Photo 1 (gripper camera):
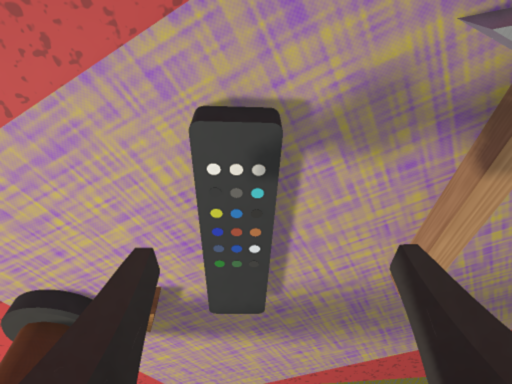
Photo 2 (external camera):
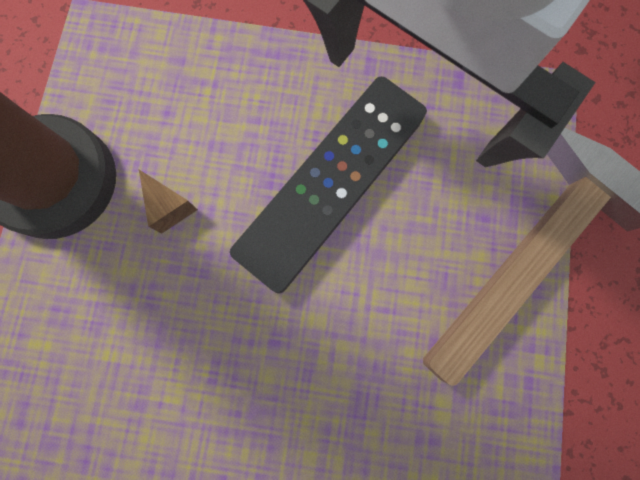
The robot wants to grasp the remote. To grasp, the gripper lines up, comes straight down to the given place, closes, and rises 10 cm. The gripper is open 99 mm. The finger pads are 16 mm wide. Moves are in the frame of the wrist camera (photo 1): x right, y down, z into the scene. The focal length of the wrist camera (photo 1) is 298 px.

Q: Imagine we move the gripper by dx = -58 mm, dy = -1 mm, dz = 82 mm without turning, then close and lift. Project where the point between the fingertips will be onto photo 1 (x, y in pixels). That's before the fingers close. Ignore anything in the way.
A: (184, 230)

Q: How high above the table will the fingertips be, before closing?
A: 6 mm

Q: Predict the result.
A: A finger hits the remote on the way in.
